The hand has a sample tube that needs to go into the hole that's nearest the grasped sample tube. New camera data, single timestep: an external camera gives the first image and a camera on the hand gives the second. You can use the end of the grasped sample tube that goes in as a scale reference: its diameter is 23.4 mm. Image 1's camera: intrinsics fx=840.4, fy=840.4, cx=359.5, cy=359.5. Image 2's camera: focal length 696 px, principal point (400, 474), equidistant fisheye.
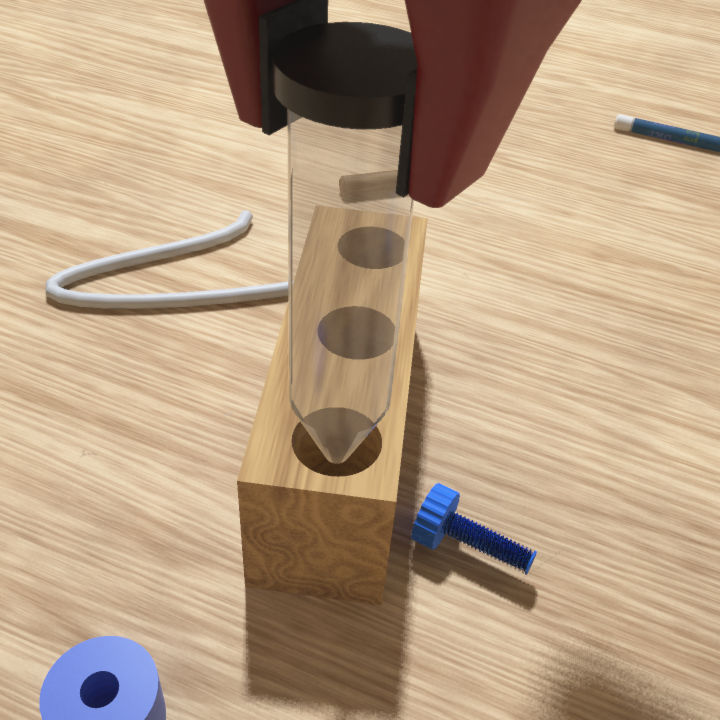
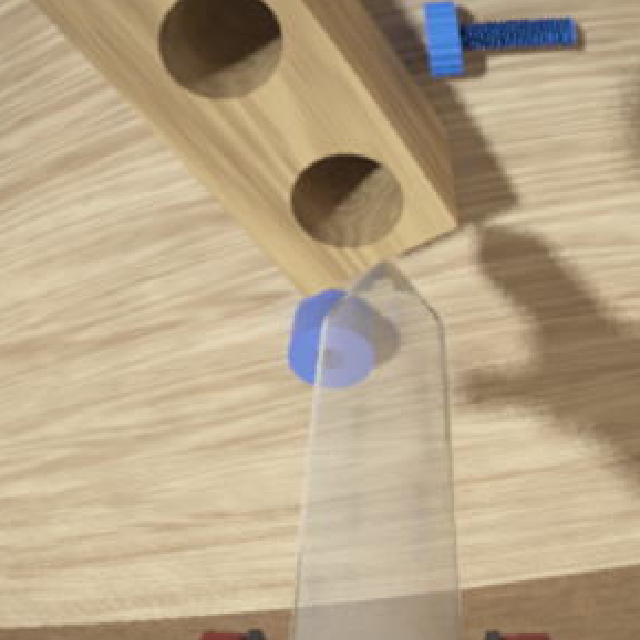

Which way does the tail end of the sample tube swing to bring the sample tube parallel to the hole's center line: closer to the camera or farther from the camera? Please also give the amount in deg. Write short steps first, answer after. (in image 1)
If it were straight, the sample tube would be seen about 40° from end-on
It's seen about 40° from end-on
Its tail end leans 40 - 40 = 0°
Answer: 0°
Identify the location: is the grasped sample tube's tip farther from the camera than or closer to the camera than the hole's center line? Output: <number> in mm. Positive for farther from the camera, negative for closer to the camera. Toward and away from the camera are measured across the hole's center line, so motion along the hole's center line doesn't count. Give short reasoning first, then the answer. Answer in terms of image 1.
Image 1: leading end at (336, 454), hole at (337, 440)
Image 2: leading end at (384, 271), hole at (346, 202)
Let g be the gap along the axis, d the offset away from image 1's camera, and s the offset to the right in image 1
s ≈ 0.1 mm
In image 1 it looks -3.3 mm out along the axis: 0.65 g + 0.76 d = -3.3
In image 2 it looks 13.8 mm out along the axis: 0.52 g - 0.61 d - 0.6 s = 13.8
Solving: g = 10.8 mm, d = -13.5 mm
Answer: -13.5
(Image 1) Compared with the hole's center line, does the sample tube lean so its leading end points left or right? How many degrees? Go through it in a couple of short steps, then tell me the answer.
Leading end at (336, 454)
50 mm back along its center line: (345, 298)
If it were straight, that would be at (345, 298)
The difference has a component of 0.0 px left
At about 4.86 px/mm, that's 0.0 / 4.86 = 0.0 mm
Its tail end leans asin(0.0 / 50) = 0° that way
Answer: 0°
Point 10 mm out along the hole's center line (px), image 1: (338, 415)
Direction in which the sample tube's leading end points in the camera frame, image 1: [-0.05, 0.72, 0.69]
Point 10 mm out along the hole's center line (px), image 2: (343, 227)
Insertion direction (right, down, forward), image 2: [0.00, -0.80, 0.60]
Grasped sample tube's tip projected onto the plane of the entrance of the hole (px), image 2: (385, 243)
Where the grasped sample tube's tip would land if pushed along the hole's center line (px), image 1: (335, 481)
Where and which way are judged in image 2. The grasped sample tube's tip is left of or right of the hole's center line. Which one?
Right
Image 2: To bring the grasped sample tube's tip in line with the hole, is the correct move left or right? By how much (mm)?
9.0 mm left
